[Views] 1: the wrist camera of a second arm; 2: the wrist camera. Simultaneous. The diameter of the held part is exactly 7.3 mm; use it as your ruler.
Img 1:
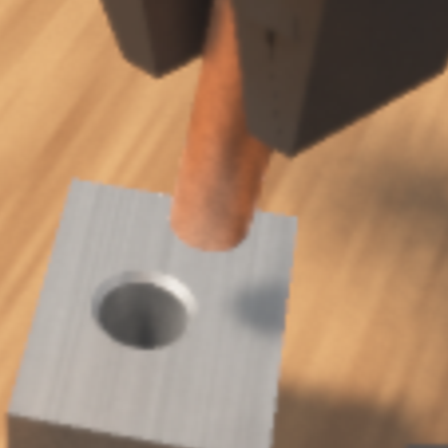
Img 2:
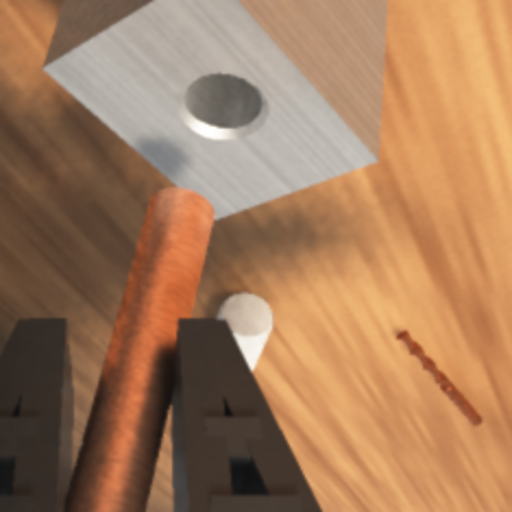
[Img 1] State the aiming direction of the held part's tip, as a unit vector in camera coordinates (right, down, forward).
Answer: [-0.04, 0.54, 0.84]
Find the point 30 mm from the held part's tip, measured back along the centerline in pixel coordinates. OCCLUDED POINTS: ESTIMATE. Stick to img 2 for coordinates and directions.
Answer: [116, 462]
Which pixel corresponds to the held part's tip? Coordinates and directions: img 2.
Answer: [181, 209]
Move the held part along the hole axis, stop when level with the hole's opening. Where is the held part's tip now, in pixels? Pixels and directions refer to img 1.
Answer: [190, 309]
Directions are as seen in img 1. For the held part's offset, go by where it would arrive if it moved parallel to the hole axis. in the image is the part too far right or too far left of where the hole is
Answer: too far right
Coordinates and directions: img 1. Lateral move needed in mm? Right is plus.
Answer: -4.4 mm
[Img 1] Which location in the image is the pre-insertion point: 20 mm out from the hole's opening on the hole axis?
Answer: [171, 152]
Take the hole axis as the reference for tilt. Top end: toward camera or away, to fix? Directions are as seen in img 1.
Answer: away
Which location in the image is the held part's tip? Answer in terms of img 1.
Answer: [210, 221]
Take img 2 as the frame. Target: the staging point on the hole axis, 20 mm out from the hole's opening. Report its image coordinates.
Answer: [196, 255]
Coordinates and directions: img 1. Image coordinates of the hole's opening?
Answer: [144, 309]
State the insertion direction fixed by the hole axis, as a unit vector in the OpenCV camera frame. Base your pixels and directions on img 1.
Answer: [-0.03, 0.59, 0.81]
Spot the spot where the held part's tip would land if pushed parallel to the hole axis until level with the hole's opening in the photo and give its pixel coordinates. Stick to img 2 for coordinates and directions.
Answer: [197, 127]
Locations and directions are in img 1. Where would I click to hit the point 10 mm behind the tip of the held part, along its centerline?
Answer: [230, 139]
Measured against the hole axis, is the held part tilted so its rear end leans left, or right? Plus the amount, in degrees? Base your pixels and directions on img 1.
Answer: Right, 1°
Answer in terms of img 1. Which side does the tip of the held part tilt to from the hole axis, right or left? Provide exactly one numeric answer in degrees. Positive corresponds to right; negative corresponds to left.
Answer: -1
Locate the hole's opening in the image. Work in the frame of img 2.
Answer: [222, 107]
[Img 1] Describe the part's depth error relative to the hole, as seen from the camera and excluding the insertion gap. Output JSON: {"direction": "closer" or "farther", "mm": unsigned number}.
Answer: {"direction": "farther", "mm": 1.1}
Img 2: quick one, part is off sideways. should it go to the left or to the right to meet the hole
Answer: to the right
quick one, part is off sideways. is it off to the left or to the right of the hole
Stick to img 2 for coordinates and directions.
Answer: to the left
